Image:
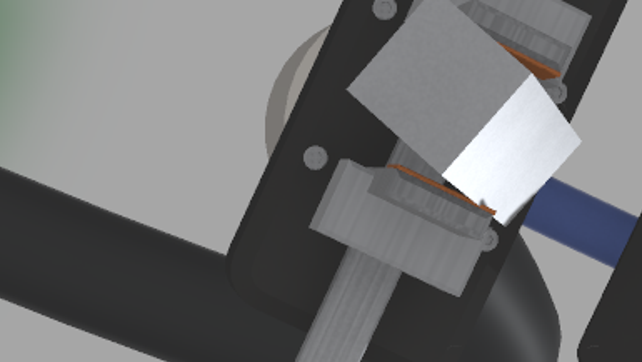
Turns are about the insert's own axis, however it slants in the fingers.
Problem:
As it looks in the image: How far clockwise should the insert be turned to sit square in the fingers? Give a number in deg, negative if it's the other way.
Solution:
-17
